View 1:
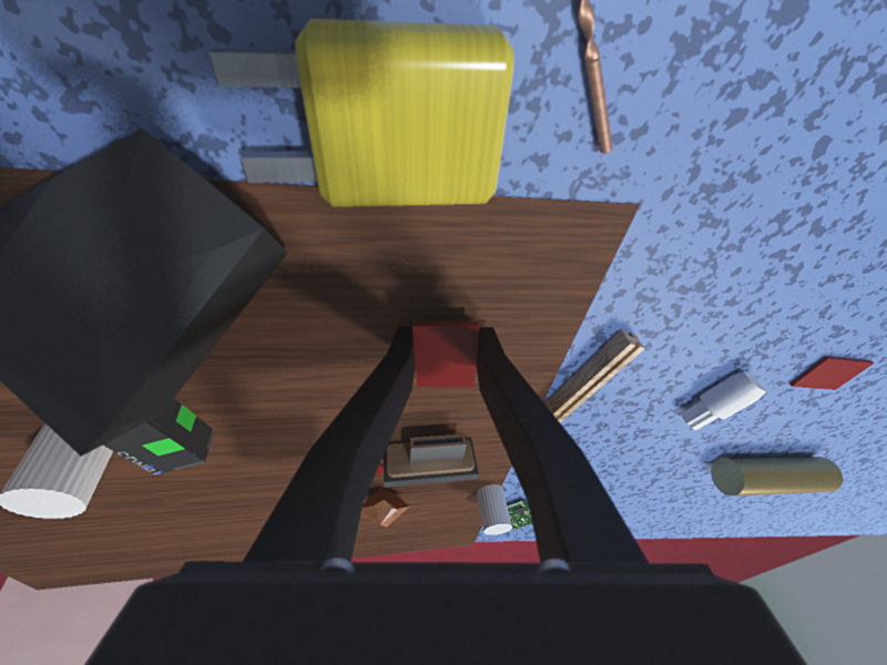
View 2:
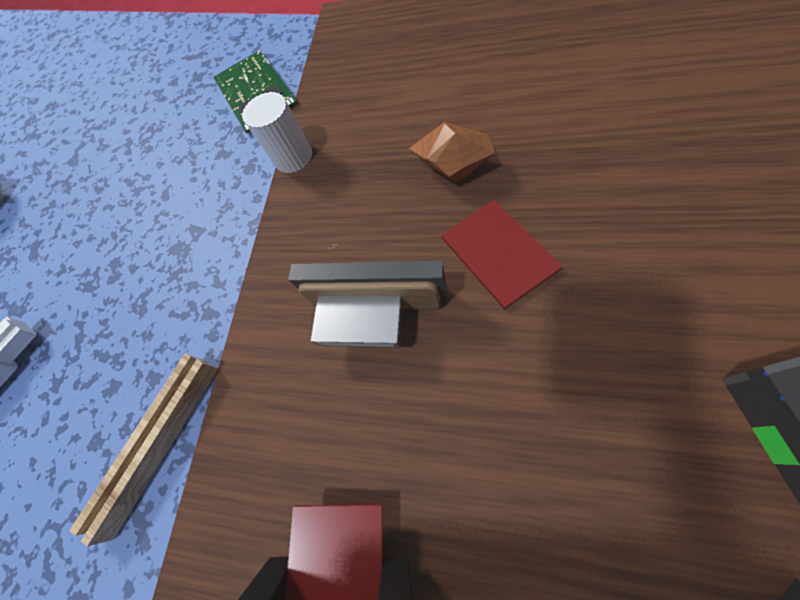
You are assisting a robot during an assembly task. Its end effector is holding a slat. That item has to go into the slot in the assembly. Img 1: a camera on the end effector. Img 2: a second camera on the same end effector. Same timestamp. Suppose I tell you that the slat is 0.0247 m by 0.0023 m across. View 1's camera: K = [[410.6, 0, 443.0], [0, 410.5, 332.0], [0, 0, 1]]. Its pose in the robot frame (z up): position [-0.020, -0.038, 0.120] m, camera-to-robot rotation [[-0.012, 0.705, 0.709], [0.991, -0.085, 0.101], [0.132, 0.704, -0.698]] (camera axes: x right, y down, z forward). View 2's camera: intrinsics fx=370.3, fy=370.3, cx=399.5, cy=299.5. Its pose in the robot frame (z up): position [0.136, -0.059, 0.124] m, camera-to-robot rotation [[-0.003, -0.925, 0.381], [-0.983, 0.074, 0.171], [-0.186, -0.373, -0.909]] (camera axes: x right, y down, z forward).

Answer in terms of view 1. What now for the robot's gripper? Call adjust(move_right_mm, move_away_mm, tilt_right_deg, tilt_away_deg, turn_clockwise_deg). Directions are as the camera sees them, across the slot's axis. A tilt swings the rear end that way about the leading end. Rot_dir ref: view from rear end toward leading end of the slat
adjust(0.4, -0.1, 5, 1, -8)
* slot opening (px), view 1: [438, 441]
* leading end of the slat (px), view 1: [445, 385]
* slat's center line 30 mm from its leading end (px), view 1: [445, 337]
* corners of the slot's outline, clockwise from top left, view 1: [413, 440], [462, 436], [463, 442], [413, 445]
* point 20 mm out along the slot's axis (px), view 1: [441, 419]
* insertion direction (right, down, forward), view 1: [-0.09, 0.71, 0.70]
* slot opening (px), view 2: [355, 344]
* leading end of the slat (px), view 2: [338, 505]
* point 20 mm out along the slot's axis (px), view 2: [348, 408]
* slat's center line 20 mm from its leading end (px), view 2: [334, 592]
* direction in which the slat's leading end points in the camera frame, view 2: [-0.02, -0.92, 0.38]
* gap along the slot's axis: 46 mm
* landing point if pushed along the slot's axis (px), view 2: [356, 344]
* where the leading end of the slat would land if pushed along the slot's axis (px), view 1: [437, 440]
